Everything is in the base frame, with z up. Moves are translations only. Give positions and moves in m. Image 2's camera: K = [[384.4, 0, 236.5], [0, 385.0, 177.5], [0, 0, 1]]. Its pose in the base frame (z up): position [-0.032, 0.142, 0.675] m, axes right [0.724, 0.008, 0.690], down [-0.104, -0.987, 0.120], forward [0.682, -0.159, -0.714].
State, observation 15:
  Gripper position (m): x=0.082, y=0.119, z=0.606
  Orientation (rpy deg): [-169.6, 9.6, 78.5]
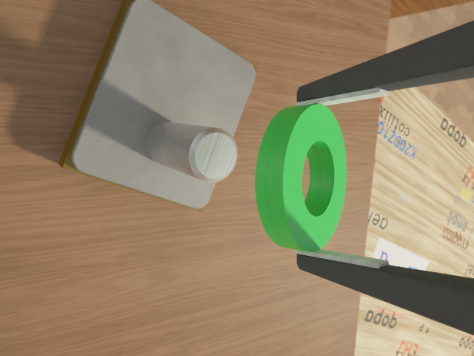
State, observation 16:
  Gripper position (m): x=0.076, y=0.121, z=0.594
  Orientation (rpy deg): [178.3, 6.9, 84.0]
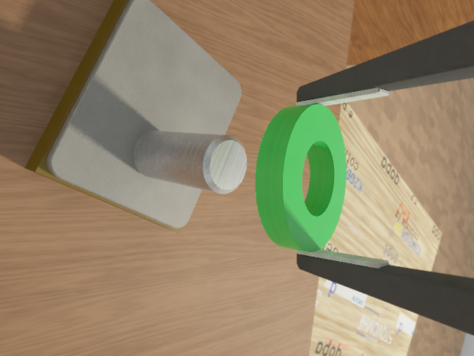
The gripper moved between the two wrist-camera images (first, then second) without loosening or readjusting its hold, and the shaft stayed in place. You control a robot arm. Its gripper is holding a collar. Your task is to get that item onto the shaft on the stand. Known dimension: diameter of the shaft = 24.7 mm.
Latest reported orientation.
[178.3, 6.9, 84.0]
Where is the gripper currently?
x=0.076, y=0.121, z=0.594
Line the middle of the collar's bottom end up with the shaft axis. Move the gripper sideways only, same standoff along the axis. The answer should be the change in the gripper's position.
x=0.001, y=0.001, z=0.000
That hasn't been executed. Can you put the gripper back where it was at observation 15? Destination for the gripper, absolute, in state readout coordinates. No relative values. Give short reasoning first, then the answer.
Now at x=0.076, y=0.121, z=0.594
Move by x=0.006, y=-0.002, z=0.012
x: 0.076 + 0.006 = 0.082
y: 0.121 - 0.002 = 0.119
z: 0.594 + 0.012 = 0.606
=> x=0.082, y=0.119, z=0.606
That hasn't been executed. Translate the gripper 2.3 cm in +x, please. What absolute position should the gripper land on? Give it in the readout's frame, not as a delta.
x=0.099, y=0.121, z=0.594
